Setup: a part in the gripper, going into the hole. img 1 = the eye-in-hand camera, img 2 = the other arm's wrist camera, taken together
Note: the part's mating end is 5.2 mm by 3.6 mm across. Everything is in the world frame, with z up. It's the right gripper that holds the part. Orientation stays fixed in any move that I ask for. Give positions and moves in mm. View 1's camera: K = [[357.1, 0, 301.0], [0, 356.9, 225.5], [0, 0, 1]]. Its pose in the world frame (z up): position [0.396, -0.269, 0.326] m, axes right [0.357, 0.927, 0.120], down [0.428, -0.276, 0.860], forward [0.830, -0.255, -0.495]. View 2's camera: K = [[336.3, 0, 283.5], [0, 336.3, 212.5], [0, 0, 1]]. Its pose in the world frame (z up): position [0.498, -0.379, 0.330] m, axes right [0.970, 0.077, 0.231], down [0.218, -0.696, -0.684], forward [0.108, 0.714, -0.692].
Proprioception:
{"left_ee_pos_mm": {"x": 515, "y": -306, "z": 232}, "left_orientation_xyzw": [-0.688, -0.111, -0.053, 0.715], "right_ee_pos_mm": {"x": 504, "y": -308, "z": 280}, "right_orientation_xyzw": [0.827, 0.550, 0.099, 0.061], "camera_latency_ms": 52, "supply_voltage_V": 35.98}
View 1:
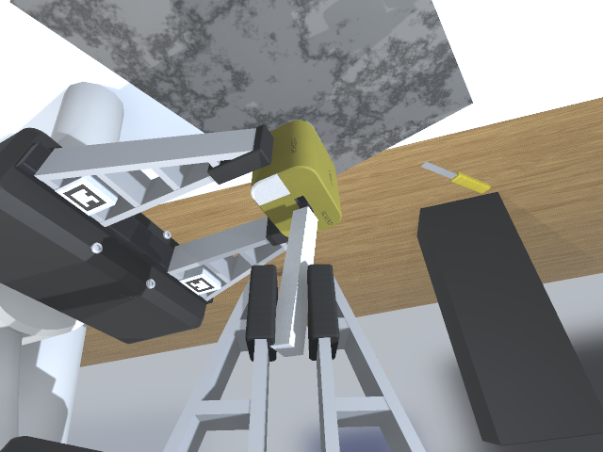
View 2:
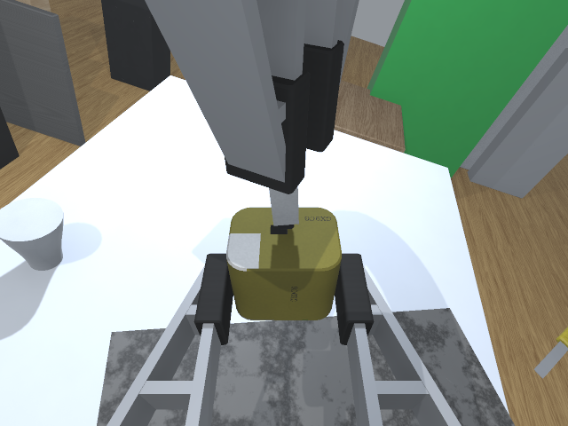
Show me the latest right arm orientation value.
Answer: [0.827, 0.550, 0.099, 0.061]
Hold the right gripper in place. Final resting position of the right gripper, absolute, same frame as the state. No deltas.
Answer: {"x": 504, "y": -308, "z": 280}
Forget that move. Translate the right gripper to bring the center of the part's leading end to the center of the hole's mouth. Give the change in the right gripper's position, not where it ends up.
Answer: {"x": -2, "y": -1, "z": -1}
